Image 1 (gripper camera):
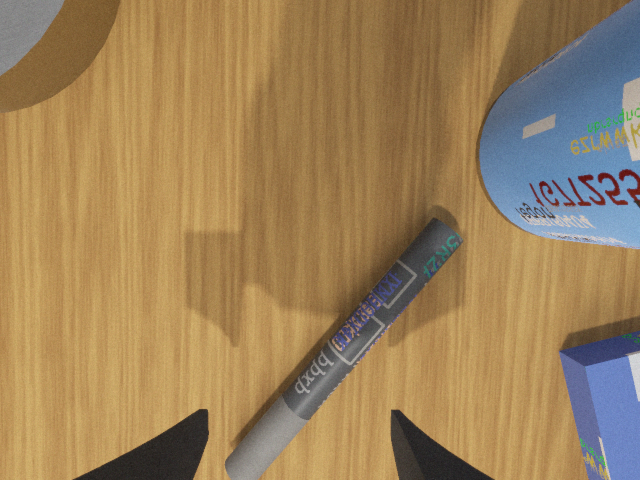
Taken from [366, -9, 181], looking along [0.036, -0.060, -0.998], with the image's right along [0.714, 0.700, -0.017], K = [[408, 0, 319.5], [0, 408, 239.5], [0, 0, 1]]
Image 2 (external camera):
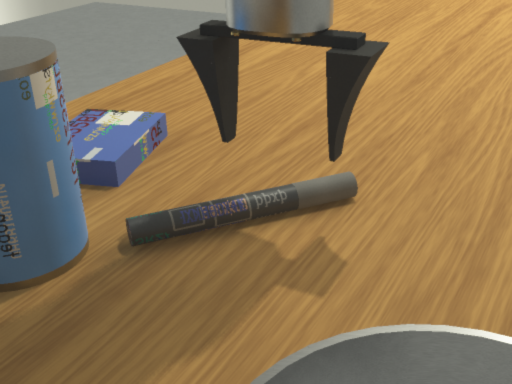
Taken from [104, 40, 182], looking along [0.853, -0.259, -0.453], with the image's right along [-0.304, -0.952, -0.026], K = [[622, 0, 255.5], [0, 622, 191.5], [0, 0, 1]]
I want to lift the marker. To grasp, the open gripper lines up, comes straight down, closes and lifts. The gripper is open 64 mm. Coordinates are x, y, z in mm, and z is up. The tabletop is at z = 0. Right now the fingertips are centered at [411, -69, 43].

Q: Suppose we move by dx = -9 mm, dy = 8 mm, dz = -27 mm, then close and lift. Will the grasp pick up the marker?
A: No

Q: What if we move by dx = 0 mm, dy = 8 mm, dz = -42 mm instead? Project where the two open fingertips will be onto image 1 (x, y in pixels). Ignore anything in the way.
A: [247, 363] and [389, 363]

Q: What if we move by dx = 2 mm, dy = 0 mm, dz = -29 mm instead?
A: [231, 391] and [383, 392]

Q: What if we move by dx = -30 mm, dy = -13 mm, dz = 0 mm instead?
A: [122, 389] and [304, 389]

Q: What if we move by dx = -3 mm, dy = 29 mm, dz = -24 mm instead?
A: [268, 339] and [427, 339]
